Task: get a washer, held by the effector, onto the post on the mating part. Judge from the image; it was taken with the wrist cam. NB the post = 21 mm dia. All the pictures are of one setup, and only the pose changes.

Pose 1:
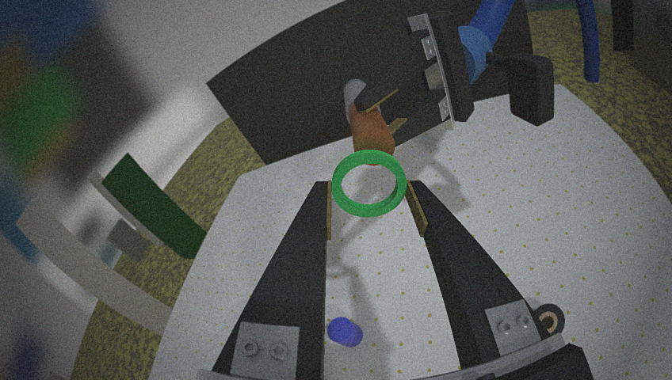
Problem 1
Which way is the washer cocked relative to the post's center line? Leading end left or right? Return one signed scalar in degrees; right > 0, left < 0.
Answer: +2.0
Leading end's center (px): (368, 182)
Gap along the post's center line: 2.0 mm

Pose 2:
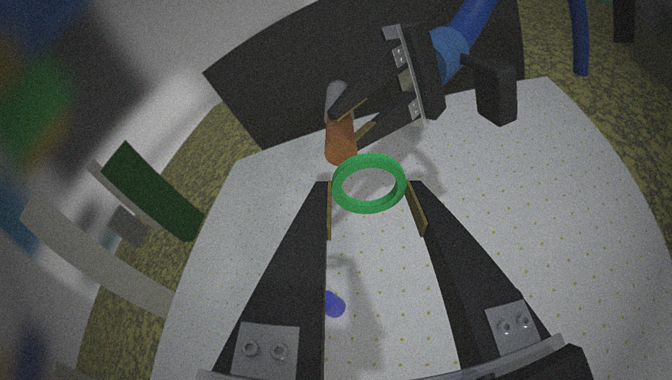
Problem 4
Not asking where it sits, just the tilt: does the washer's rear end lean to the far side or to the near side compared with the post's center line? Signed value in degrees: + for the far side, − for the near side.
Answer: +5.4
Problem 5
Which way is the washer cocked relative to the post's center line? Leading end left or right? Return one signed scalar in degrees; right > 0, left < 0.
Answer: +0.7
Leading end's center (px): (368, 182)
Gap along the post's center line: 30.9 mm

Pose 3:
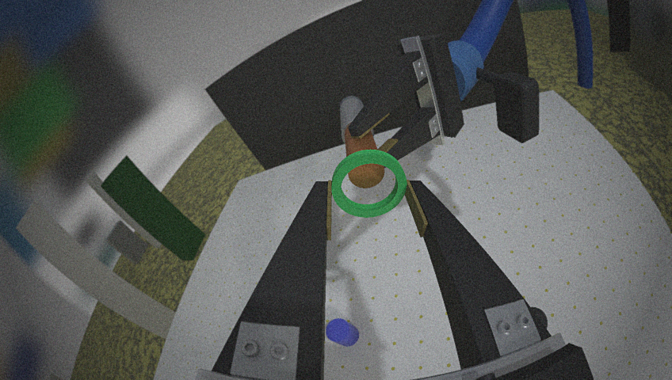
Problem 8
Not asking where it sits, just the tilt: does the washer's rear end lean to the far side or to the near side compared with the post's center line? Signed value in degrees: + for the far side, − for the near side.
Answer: 0.0
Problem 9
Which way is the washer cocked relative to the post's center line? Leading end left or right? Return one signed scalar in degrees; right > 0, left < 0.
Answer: 0.0
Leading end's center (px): (368, 182)
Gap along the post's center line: 9.8 mm

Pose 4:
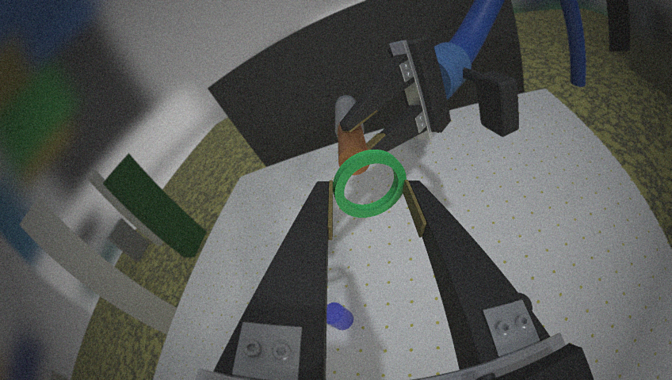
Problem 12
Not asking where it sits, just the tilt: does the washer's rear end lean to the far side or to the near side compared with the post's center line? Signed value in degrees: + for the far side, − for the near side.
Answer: +2.7
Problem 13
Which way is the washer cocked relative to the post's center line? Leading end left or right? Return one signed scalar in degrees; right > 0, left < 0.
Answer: -12.0
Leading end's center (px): (368, 182)
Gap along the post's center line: 32.8 mm
